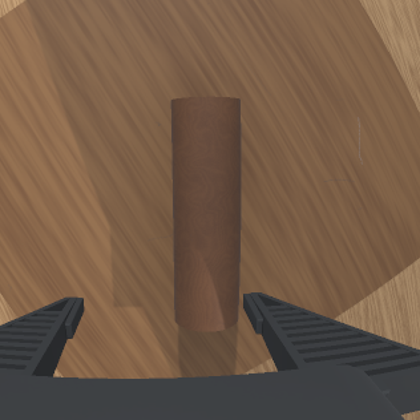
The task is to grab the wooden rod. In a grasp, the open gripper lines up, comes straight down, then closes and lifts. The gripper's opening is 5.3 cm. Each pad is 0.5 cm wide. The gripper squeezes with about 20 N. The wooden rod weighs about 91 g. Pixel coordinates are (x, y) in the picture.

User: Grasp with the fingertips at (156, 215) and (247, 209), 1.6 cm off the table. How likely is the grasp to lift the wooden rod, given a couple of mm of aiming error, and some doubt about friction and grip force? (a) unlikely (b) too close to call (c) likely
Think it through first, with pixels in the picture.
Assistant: Way in: clear.
The fingers overlap it by 2.3 cm from their tips.
Width at the pads: 3.8 cm
Once gripped, the pads press on it head-on.
Weight: about 91 g
Center of mass: (207, 213), 0.1 cm horizontally from the middle of where it's gripped
The pads can hold that.
Answer: c
